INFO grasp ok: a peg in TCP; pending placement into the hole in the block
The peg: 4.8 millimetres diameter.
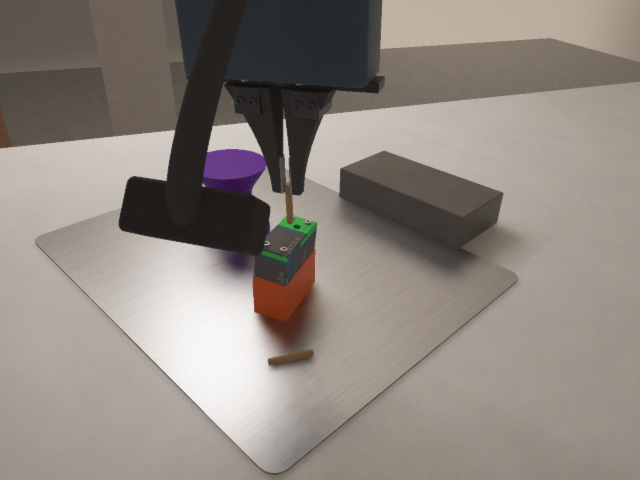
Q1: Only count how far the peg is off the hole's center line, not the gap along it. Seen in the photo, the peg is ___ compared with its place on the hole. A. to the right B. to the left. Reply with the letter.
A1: B
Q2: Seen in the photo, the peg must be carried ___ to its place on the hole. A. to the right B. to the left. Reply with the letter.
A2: A
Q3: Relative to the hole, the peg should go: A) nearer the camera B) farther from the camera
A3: B
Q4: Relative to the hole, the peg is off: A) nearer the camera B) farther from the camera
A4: A
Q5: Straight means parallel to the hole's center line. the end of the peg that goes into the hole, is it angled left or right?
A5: right
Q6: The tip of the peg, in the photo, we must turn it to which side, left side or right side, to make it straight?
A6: left
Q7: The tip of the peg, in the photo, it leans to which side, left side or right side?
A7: right
